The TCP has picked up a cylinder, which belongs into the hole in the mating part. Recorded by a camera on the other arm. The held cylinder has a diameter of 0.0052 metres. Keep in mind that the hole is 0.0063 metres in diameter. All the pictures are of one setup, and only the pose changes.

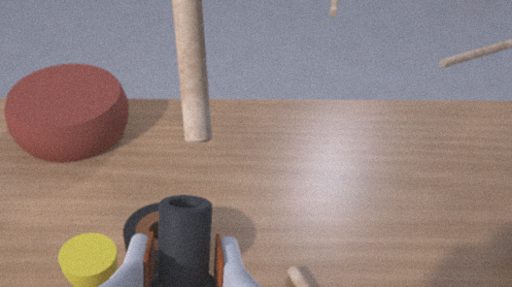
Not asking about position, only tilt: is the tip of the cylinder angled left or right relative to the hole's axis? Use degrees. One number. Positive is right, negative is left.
7

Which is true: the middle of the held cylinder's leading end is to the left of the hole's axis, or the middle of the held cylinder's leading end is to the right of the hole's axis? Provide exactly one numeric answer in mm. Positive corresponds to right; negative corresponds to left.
2

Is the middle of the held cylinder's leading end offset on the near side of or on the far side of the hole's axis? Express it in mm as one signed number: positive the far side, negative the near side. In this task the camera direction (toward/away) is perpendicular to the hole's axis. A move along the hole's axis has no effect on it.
4

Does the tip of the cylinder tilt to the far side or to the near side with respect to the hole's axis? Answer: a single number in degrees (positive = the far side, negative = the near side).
-5

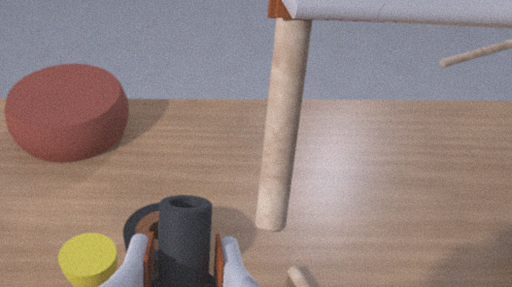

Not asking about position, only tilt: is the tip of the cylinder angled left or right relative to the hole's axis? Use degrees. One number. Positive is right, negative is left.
-1

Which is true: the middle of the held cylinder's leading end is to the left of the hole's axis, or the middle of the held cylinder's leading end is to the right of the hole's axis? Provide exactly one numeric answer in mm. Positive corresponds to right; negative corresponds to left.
16

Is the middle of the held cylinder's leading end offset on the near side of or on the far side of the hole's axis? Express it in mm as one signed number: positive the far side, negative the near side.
-12

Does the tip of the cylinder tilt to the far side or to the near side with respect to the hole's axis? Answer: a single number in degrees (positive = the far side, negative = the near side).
-2
